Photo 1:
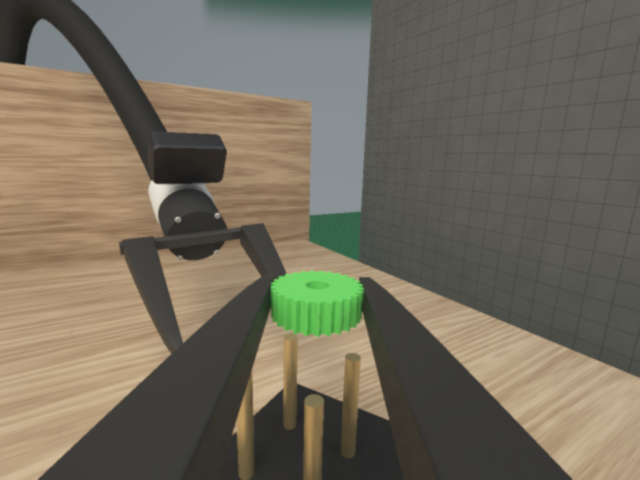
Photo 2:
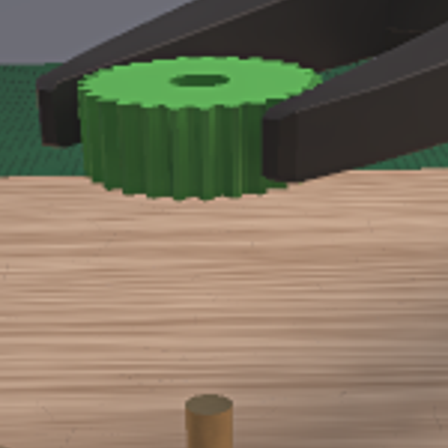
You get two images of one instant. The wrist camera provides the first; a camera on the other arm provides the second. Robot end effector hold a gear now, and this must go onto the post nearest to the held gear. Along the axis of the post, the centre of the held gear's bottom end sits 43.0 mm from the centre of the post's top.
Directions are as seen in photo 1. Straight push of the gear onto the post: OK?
Yes. It's lined up and straight, so slide it straight on.
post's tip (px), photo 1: (314,400)
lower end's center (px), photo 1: (316,314)
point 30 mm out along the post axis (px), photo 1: (315,341)
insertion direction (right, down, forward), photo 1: [-0.03, 0.97, 0.23]
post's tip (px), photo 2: (208,404)
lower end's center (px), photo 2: (202,166)
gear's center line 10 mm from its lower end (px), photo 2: (200,102)
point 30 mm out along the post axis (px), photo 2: (204,244)
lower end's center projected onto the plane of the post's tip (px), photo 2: (208,404)
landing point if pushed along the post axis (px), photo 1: (314,400)
